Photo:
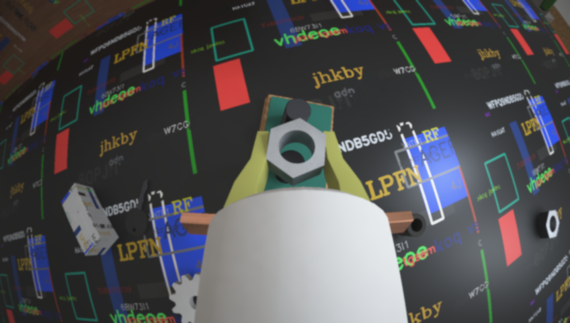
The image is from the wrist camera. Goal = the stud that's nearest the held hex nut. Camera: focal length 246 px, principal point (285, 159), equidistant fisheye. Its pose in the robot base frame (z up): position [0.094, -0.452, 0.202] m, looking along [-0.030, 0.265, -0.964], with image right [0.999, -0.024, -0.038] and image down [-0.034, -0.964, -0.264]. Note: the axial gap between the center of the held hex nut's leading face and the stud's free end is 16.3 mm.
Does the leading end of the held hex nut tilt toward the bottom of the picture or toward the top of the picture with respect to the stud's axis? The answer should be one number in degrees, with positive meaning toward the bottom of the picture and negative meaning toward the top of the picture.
7
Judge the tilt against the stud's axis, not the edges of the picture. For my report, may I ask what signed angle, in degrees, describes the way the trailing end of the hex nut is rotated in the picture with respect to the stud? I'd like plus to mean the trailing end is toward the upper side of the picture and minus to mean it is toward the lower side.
+7°
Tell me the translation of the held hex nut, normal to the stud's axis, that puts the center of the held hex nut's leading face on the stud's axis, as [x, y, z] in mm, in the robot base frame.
[-0.1, 0.2, 0.0]
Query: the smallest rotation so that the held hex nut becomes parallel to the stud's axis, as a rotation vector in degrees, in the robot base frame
[7, 7, -1]
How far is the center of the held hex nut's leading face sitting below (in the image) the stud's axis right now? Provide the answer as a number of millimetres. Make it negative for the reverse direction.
0
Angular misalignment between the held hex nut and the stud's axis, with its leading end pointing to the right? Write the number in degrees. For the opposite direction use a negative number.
7
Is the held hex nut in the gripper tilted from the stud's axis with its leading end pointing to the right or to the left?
Right
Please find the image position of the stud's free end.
(291, 163)
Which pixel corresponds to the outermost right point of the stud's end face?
(304, 163)
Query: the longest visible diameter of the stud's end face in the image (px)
26 px
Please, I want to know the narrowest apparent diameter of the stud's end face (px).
25 px
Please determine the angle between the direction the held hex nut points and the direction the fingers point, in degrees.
68°
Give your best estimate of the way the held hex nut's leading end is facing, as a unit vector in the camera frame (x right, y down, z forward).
[0.01, 0.36, 0.93]
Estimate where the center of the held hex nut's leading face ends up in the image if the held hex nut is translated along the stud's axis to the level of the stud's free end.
(291, 163)
